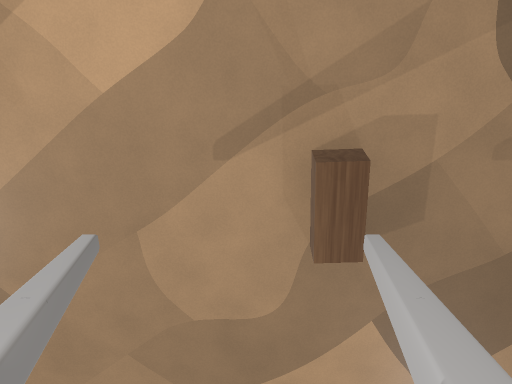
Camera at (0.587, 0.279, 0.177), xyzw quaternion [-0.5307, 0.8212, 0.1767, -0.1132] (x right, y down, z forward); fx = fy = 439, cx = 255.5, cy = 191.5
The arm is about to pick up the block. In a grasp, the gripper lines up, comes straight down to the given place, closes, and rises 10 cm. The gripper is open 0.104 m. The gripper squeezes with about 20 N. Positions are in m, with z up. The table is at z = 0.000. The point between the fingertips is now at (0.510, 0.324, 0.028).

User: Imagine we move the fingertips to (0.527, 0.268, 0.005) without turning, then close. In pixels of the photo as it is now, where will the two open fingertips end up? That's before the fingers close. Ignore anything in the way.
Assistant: (214, 130) and (472, 130)

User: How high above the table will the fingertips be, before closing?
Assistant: 0.005 m

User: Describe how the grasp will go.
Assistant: The fingers miss it, and close on air.

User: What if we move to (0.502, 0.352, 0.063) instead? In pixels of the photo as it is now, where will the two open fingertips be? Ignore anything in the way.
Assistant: (8, 342) and (316, 342)

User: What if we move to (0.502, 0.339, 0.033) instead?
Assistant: (74, 277) and (337, 277)
